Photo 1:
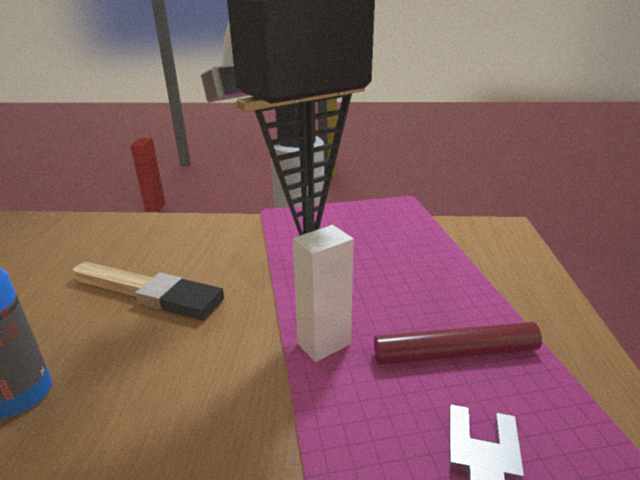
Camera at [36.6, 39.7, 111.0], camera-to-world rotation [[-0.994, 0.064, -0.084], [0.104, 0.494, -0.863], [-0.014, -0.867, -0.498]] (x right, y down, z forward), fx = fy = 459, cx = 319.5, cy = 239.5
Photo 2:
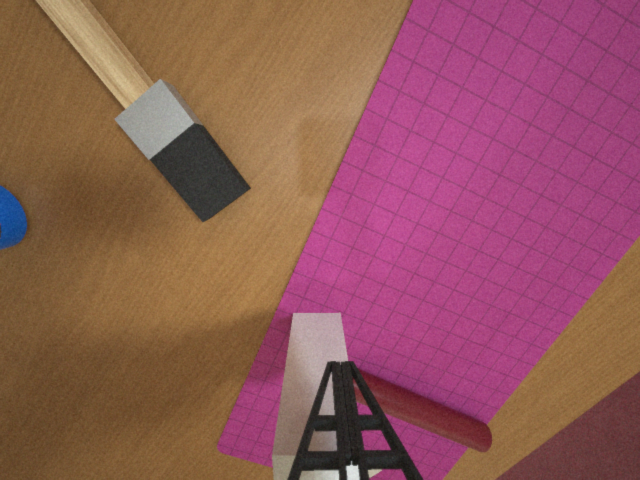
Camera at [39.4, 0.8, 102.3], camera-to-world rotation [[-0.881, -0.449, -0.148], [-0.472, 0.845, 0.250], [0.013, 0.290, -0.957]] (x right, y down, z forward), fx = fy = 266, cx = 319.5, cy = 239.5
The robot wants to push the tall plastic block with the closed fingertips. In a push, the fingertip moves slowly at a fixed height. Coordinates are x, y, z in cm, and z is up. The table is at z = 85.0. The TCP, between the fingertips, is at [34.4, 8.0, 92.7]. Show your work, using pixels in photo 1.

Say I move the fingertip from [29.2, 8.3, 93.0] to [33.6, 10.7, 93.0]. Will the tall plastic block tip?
Center of mass: [323, 294]
Path: [374, 235] to [323, 254]
The push is 8.0 cm up, and the edge of the base is 1.8 cm past the center of mass.
Tipping takes table friction over about 0.2, and most tables have more.
Answer: Yes
